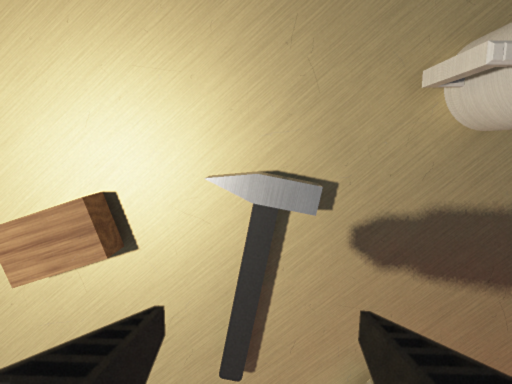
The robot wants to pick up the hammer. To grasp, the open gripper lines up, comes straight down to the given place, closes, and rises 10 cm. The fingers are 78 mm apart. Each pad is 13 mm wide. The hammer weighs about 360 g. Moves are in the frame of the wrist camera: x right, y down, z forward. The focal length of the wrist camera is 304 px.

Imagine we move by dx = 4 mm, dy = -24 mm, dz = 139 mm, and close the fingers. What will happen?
It's held firmly, and lifts cleanly.
